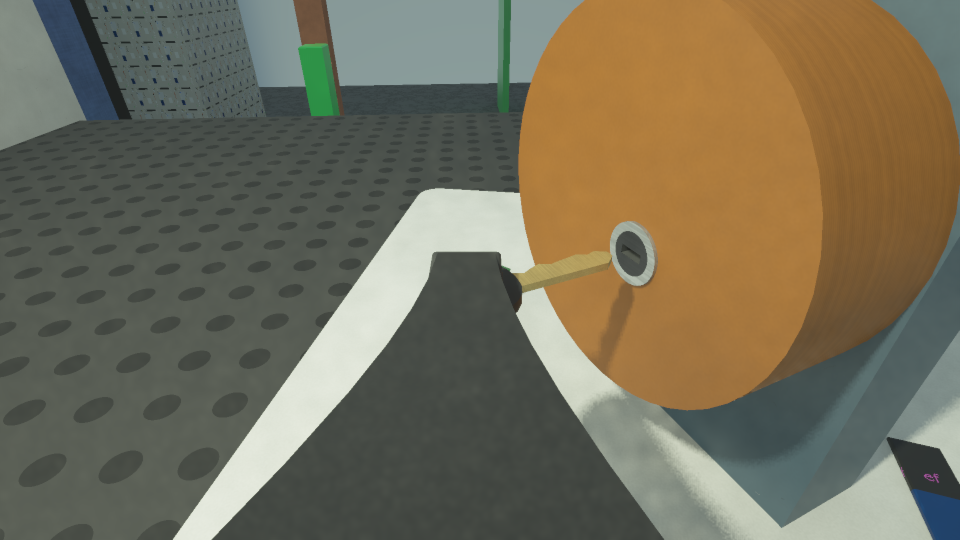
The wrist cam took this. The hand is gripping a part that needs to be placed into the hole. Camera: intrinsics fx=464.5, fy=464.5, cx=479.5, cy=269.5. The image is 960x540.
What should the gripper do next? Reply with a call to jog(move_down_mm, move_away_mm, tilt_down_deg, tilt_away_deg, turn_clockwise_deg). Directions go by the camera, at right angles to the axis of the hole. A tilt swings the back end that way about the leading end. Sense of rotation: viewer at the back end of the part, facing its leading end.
jog(0.6, 3.8, 0, 0, -1)
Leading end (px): [609, 257]
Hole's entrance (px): [630, 253]
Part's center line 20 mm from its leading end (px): [543, 274]
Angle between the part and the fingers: 66°
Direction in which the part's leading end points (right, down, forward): [0.91, -0.23, 0.34]
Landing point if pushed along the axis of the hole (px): [638, 249]
